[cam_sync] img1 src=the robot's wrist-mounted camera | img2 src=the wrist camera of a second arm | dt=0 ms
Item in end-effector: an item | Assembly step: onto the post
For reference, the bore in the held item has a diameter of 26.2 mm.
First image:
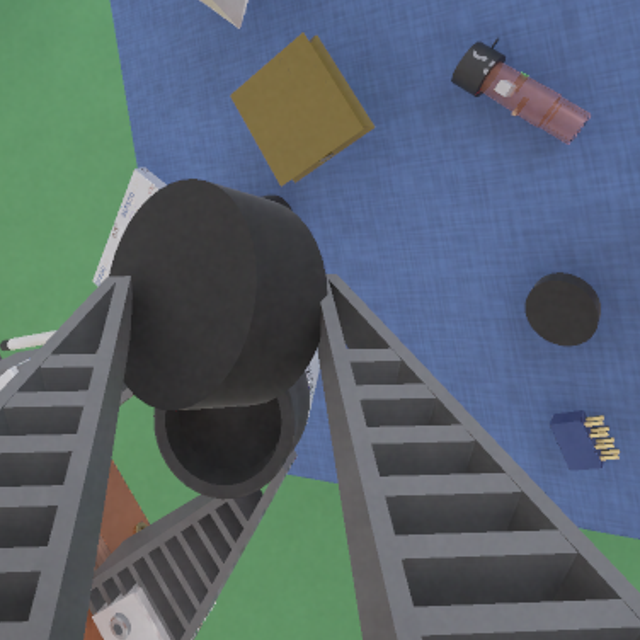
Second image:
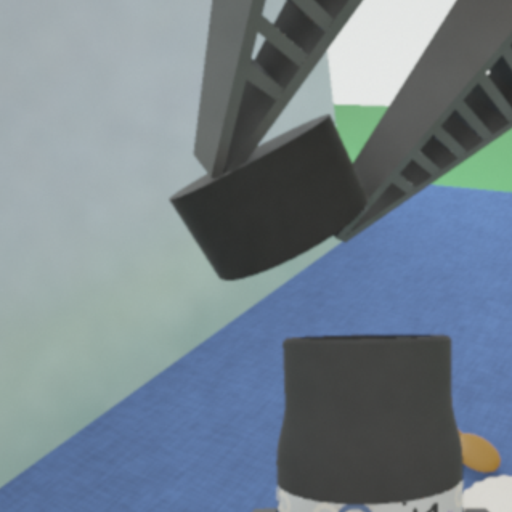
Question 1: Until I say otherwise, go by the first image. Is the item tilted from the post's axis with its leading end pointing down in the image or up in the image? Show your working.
Leading end at x=246, y=296
10 mm back along its center line: x=199, y=291
If it were straight, that would be at x=235, y=299
The difference has a component of 7.9 px up in the image
At about 7.49 px/mm, that's 7.9 / 7.49 = 1.1 mm
Its tail end leans asin(1.1 / 10) = 6° that way, so its leading end points down in the image
Answer: down
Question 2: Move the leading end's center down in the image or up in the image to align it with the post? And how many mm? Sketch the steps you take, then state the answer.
Leading end at x=246, y=296, post at x=222, y=419
Gap along the axis ≈ 17.5 mm
Pushed straight on, it lands at x=261, y=293
Its miss has a component of 127.3 px up in the image
Scale that way ≈ 5.98 px/mm
Offset = 127.3 / 5.98 = 21.3 mm
Answer: down, 21.3 mm
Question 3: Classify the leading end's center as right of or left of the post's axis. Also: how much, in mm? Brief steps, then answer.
Leading end at x=246, y=296, post at x=222, y=419
Gap along the axis ≈ 17.5 mm
Pushed straight on, it lands at x=261, y=293
Its miss has a component of 39.0 px right
Scale that way ≈ 5.57 px/mm
Offset = 39.0 / 5.57 = 7.0 mm
Answer: right, 7.0 mm
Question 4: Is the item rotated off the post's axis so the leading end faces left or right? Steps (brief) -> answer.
Leading end at x=246, y=296
10 mm back along its center line: x=199, y=291
If it were straight, that would be at x=235, y=299
The difference has a component of 38.7 px left
At about 7.09 px/mm, that's 38.7 / 7.09 = 5.5 mm
Its tail end leans asin(5.5 / 10) = 33° that way, so its leading end points right
Answer: right
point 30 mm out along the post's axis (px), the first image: x=176, y=476
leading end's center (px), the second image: x=293, y=236
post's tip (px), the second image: x=367, y=336
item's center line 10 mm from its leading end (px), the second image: x=264, y=184
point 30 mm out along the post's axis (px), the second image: x=363, y=129
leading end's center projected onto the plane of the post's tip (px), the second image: x=296, y=335
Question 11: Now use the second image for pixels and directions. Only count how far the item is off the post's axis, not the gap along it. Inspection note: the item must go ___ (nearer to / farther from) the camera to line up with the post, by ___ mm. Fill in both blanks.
Nearer to, 19.2 mm
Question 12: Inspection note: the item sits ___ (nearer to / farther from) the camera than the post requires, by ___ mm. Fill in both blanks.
Farther from, 19.2 mm
